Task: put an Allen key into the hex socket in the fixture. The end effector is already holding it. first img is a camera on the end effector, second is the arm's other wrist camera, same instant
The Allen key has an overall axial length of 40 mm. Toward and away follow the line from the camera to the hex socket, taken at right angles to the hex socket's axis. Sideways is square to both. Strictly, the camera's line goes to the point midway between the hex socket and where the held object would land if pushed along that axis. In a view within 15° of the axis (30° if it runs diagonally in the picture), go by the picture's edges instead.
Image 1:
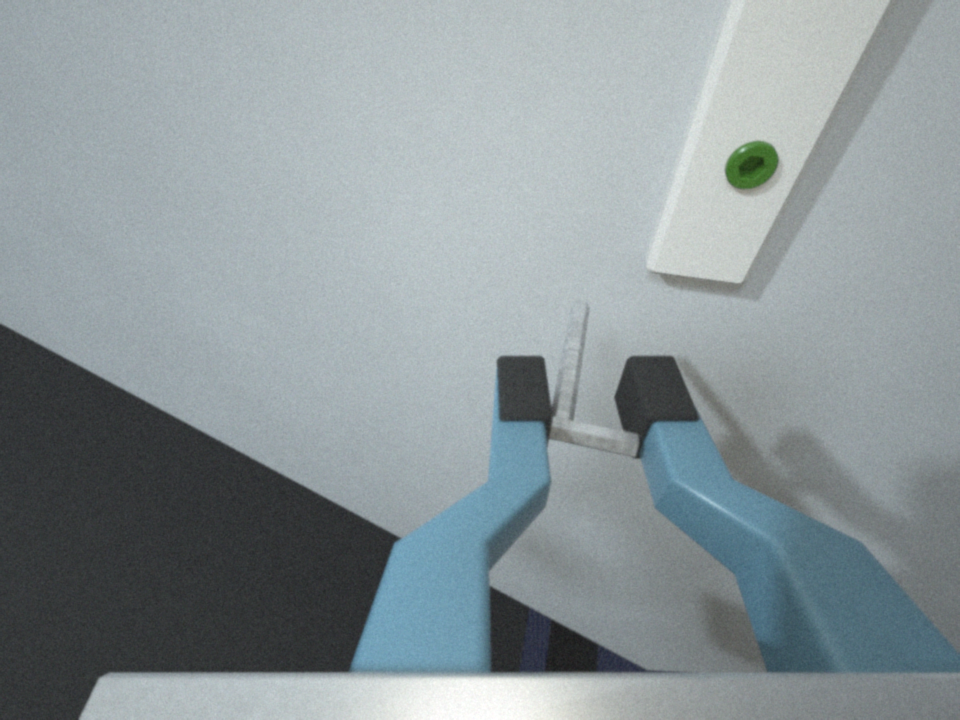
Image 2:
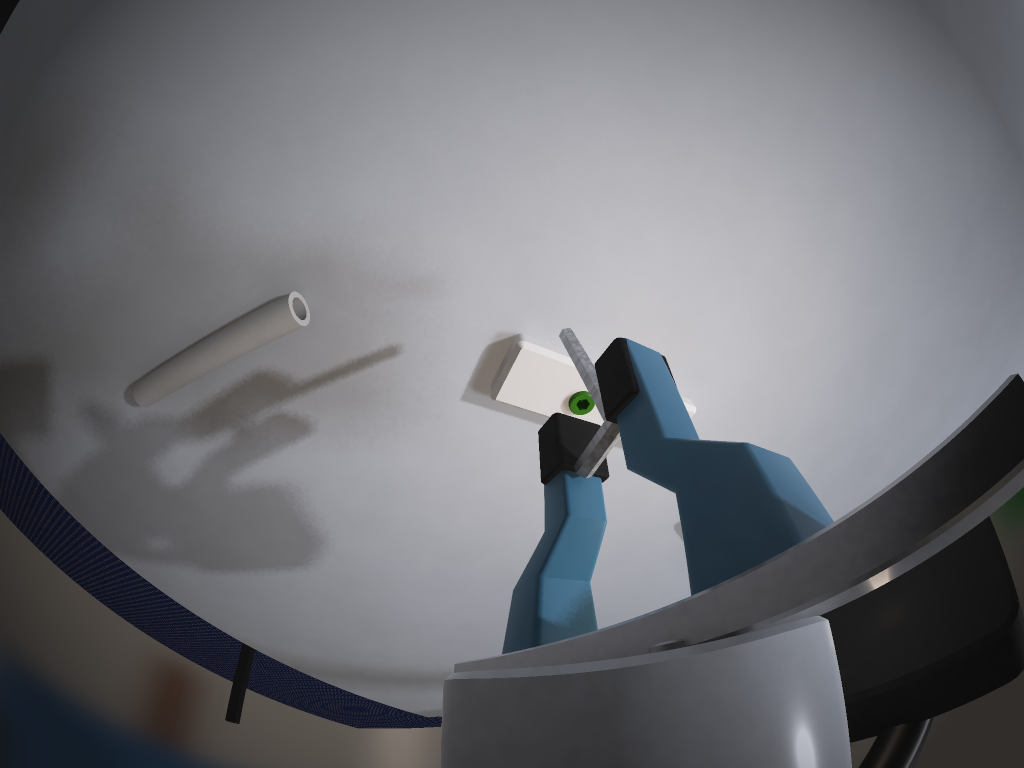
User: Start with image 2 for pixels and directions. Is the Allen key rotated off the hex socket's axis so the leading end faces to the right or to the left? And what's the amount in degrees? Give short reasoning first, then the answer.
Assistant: Leading end at [566, 334]
30 mm back along its center line: [603, 399]
If it were straight, that would be at [596, 398]
The difference has a component of 6.7 px to the right
At about 4.82 px/mm, that's 6.7 / 4.82 = 1.4 mm
Its tail end leans asin(1.4 / 30) = 3° that way, so its leading end points to the left
Answer: 3° left
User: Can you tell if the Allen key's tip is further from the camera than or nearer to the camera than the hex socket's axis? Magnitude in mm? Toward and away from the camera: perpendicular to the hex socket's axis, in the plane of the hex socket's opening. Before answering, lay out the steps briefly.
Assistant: Image 2: leading end at [566, 334], hex socket at [582, 405]
Image 1: leading end at [580, 306], hex socket at [751, 168]
Let g be the gap along the axis, d the offset away from image 2's camera, and s the offset to the right in image 2
s ≈ 3.9 mm
In image 2 it looks -19.1 mm out along the axis: 0.63 g + 0.78 d - 0.02 s = -19.1
In image 1 it looks -40.8 mm across the axis (right is positive): 0.99 d - 0.17 s = -40.8
Solving: g = 20.0 mm, d = -40.5 mm
Answer: 40.5 mm nearer
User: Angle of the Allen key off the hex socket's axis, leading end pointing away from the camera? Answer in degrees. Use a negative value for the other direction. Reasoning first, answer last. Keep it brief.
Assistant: Leading end at [566, 334]
30 mm back along its center line: [603, 399]
If it were straight, that would be at [596, 398]
The difference has a component of 3.1 px further from the camera
At about 3.75 px/mm, that's 3.1 / 3.75 = 0.8 mm
Its tail end leans asin(0.8 / 30) = 2° that way, so its leading end points nearer to the camera
Answer: -2
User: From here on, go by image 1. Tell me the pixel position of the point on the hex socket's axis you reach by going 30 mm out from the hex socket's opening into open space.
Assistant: [780, 244]
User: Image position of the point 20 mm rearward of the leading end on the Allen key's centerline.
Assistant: [571, 362]
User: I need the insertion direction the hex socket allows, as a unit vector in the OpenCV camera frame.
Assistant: [0.24, -0.71, 0.66]
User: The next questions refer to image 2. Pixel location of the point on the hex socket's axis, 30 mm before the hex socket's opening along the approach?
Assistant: [604, 462]
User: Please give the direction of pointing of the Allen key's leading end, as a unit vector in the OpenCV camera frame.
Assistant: [-0.14, -0.54, 0.83]
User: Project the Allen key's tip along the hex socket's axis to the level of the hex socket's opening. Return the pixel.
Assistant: [553, 306]
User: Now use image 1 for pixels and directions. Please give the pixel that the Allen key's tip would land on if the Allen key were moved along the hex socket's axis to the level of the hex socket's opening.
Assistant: [587, 259]
